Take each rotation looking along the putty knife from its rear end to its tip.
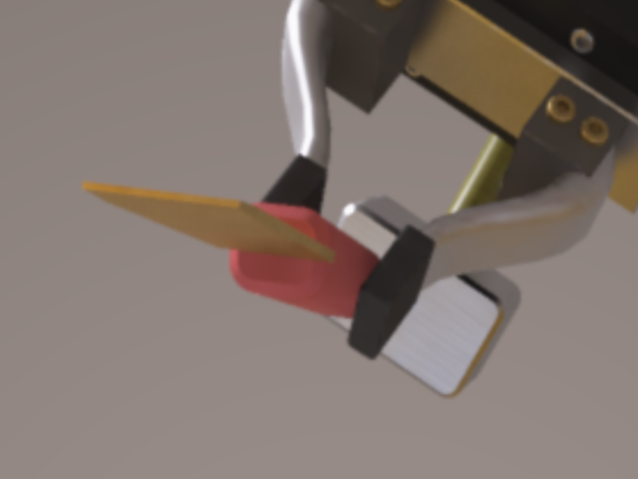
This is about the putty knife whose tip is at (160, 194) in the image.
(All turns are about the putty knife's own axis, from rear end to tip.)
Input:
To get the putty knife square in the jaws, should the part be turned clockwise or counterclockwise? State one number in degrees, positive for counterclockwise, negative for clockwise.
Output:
+24
